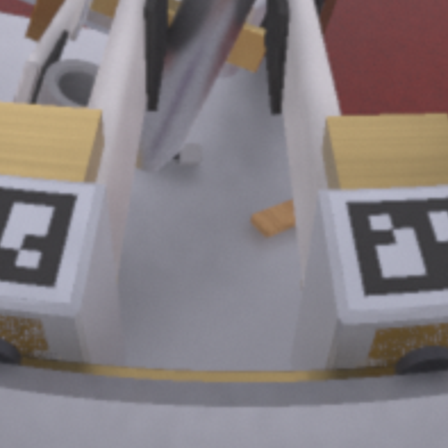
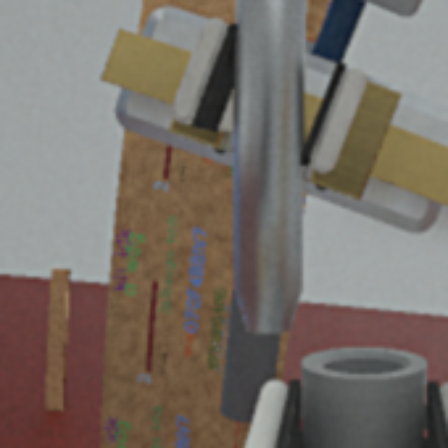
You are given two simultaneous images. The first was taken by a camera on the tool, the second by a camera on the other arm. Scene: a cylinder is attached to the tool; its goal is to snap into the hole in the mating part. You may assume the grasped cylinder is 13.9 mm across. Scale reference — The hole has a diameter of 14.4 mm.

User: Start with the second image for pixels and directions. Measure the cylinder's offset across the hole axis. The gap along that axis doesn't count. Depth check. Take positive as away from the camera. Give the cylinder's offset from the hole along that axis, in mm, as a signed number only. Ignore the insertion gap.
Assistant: +21

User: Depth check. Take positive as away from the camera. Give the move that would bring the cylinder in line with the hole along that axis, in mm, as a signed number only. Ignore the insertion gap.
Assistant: -21

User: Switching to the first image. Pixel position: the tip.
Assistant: [144, 158]

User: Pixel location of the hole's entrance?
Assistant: [85, 86]

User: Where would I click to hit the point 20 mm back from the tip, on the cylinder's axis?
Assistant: [172, 97]

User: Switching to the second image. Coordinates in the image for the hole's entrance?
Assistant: [364, 361]

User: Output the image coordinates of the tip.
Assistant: [268, 329]

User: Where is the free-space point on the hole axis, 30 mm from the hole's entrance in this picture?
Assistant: [365, 189]

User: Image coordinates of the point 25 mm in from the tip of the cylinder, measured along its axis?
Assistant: [268, 204]

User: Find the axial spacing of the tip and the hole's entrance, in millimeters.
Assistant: 1

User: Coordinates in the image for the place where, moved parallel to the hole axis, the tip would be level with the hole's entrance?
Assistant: [268, 336]

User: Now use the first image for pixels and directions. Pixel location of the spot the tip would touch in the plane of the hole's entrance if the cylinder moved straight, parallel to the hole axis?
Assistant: [142, 161]

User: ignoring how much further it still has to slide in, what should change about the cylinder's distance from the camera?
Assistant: make it farther

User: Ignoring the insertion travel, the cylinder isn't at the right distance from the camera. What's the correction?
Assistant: Move it farther from the camera.
